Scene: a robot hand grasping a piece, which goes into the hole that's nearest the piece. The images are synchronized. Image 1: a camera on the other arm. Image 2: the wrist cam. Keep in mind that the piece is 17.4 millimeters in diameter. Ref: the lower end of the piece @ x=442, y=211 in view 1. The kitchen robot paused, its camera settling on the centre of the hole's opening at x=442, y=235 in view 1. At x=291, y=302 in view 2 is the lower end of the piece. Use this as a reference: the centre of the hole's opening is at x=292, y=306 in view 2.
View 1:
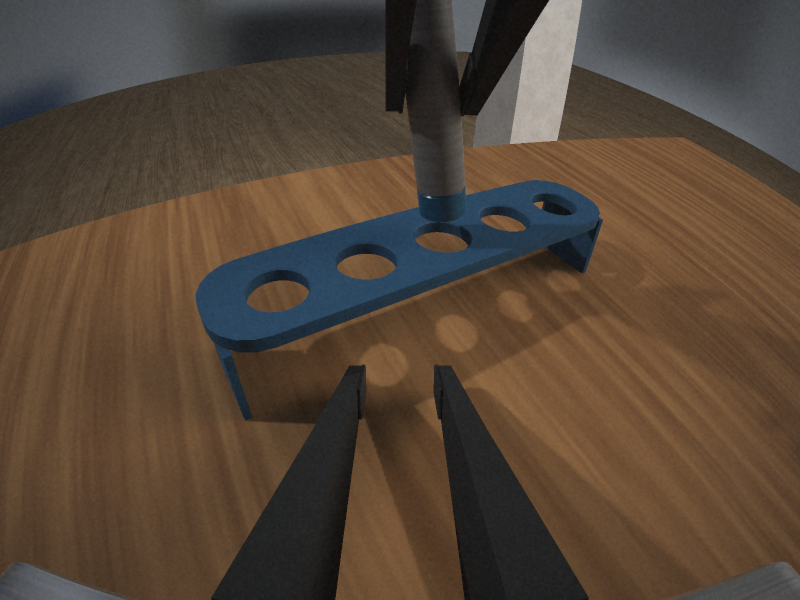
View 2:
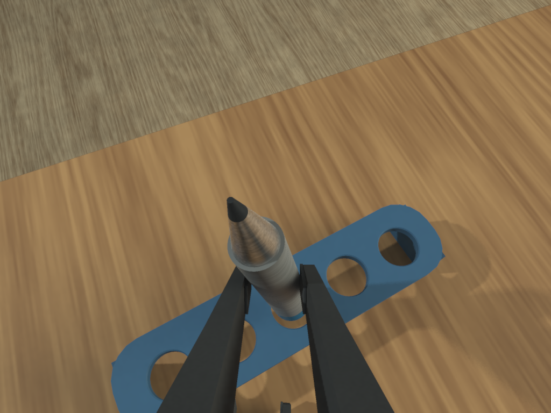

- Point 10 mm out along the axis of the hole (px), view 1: x=445, y=212
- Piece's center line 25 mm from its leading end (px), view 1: x=437, y=148
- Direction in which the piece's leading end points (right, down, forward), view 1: [0.12, 0.76, 0.64]
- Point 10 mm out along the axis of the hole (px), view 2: x=293, y=301
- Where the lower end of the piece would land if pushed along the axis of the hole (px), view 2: x=290, y=307
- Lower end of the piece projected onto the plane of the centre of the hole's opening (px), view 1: x=440, y=236

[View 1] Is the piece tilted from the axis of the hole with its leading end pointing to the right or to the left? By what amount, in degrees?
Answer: Right, 9°

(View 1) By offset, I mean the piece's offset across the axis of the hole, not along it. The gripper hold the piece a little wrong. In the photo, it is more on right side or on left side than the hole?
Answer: Left side

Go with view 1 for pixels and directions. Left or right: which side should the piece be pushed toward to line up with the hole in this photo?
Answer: right

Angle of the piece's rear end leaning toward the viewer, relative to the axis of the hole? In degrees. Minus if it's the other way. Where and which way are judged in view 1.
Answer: 1
